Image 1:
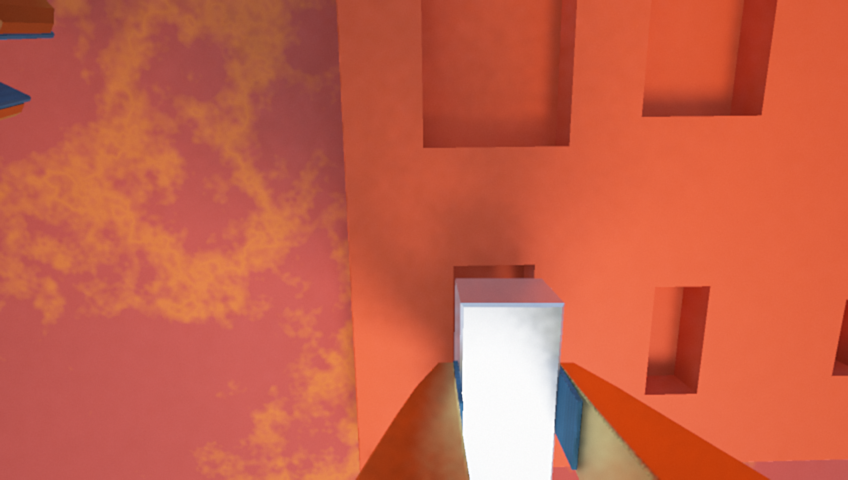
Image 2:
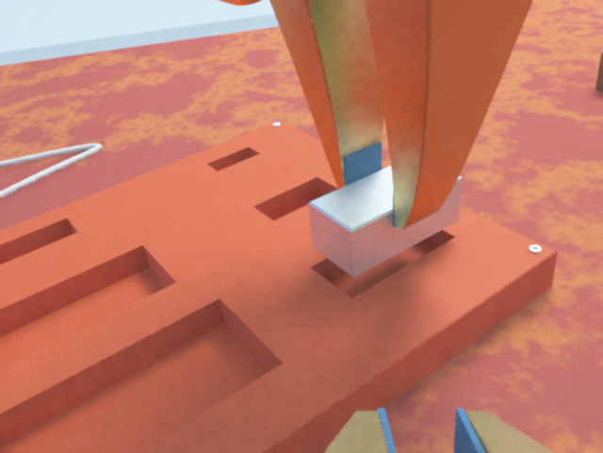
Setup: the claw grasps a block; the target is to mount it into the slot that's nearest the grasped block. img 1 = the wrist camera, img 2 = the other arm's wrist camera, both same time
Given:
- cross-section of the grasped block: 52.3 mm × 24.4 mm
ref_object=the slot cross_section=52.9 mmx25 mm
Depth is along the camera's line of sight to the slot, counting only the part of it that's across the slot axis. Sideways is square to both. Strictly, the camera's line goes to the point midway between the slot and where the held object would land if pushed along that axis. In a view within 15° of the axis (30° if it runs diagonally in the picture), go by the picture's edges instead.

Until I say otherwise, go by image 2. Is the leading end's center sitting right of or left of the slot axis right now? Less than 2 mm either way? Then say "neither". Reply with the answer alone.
neither
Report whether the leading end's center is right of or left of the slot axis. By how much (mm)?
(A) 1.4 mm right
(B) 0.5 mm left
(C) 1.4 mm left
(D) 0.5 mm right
A
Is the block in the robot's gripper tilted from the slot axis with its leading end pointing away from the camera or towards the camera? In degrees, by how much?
0°
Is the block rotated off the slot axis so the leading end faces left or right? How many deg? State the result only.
left, 2°
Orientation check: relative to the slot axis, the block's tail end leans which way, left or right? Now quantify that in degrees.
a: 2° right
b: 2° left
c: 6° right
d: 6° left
a
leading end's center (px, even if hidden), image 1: (495, 361)
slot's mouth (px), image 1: (492, 345)
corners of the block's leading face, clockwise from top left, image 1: (457, 280), (538, 280), (529, 435), (455, 435)
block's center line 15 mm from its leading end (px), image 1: (504, 391)
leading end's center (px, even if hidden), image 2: (386, 235)
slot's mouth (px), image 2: (383, 251)
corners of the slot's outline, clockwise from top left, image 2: (310, 267), (410, 213), (455, 236), (351, 298)
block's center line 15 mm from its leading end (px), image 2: (386, 201)
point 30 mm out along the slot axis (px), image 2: (380, 184)
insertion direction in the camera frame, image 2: [0.12, 0.83, 0.55]
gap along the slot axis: 7.8 mm
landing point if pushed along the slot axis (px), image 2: (387, 251)
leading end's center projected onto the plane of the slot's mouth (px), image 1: (490, 349)
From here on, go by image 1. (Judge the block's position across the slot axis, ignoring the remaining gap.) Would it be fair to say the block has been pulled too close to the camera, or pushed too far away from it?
pushed
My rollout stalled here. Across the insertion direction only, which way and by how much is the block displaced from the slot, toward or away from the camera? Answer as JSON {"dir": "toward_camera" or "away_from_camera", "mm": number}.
{"dir": "away_from_camera", "mm": 0.8}
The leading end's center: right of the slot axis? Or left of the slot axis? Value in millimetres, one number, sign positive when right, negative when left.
-1.1
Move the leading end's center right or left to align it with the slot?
right
